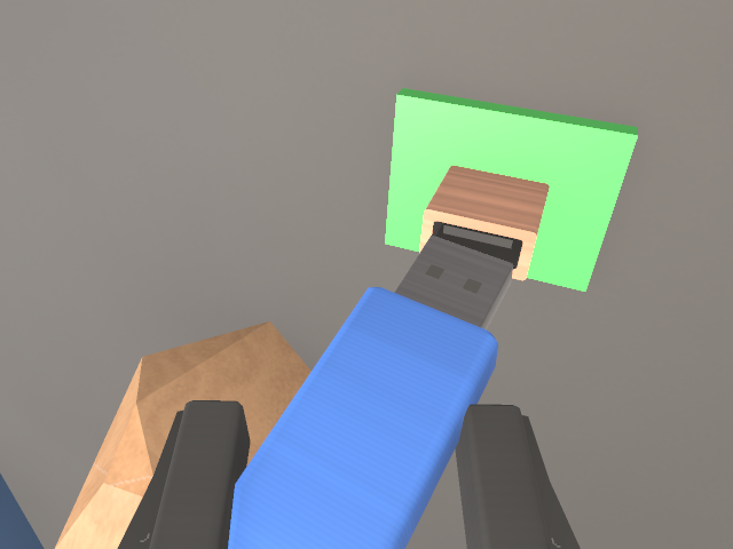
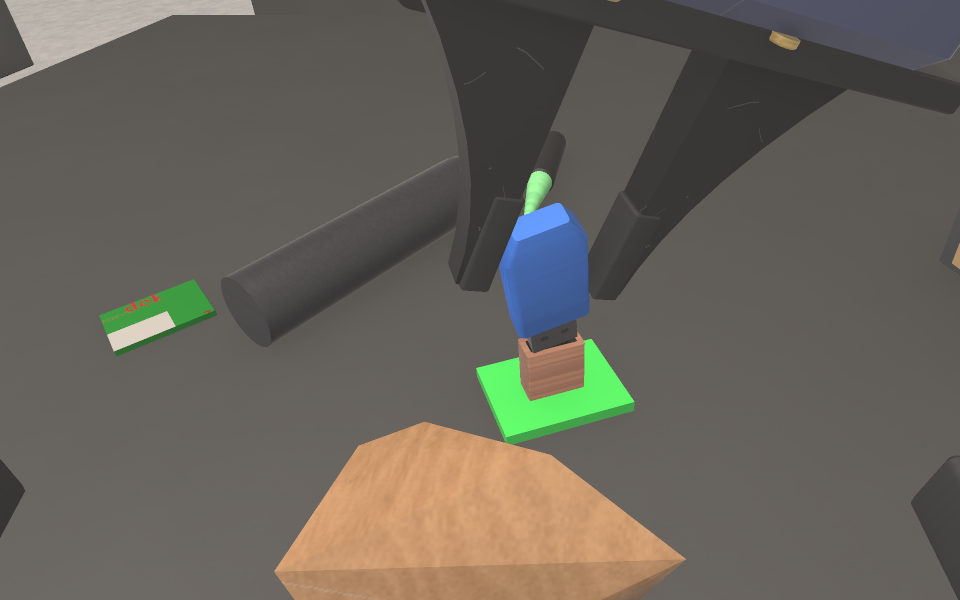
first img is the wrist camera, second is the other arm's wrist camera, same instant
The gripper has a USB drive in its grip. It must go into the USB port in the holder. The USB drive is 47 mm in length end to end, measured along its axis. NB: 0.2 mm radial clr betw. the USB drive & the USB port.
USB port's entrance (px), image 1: [475, 245]
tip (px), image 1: [471, 258]
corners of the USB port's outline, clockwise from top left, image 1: [433, 220], [523, 240], [516, 269], [430, 249]
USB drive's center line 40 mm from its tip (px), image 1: [313, 528]
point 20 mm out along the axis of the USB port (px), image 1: [438, 334]
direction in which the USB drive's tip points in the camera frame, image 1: [0.50, -0.72, 0.48]
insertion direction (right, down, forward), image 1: [0.35, -0.54, 0.76]
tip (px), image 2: [552, 338]
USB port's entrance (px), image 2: [551, 341]
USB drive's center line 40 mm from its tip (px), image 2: [540, 242]
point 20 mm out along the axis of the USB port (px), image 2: [549, 276]
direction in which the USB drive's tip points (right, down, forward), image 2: [0.15, 0.53, 0.83]
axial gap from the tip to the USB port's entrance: 1.8 mm
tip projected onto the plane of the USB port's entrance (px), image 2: [552, 343]
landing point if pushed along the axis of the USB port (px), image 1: [473, 251]
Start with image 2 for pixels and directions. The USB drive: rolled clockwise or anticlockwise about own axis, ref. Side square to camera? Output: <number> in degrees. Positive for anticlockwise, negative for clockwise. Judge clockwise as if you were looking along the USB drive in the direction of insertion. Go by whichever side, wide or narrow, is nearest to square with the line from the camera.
17
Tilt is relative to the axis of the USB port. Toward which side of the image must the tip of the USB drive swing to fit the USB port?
Left
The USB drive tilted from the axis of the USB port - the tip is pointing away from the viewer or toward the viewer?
away
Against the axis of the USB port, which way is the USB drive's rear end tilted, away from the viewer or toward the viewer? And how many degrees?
toward, 21°
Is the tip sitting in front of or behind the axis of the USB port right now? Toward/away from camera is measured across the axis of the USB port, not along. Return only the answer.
in front
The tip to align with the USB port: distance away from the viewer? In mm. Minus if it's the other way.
1.0
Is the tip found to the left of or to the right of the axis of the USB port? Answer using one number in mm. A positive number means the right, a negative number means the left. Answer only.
0.4
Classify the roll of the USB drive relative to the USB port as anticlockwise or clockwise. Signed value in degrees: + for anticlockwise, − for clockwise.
1
